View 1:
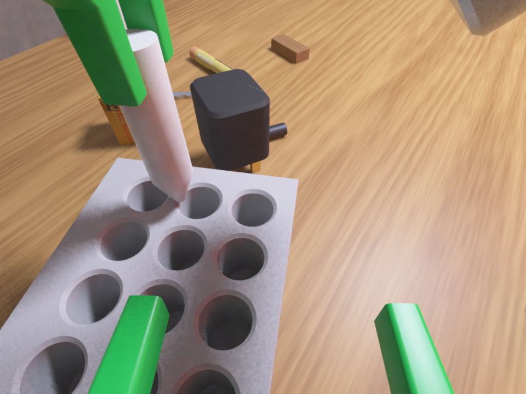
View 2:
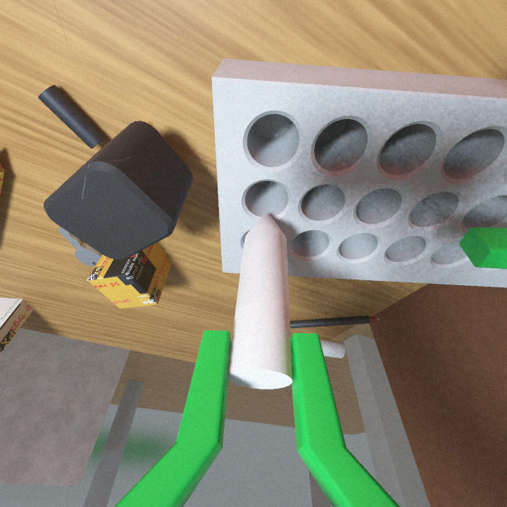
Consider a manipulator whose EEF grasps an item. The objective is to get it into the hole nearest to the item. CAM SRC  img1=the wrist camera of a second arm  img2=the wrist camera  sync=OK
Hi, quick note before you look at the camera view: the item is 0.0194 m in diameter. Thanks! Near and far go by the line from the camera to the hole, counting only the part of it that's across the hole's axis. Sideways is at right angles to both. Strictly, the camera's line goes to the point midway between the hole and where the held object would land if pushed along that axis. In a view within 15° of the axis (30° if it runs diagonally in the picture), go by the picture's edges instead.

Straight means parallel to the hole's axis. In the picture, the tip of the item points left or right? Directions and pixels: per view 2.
right
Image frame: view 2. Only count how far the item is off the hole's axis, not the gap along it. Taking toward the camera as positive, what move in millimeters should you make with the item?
9.3 mm
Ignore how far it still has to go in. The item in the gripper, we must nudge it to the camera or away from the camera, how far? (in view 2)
To the camera, 9.3 mm.
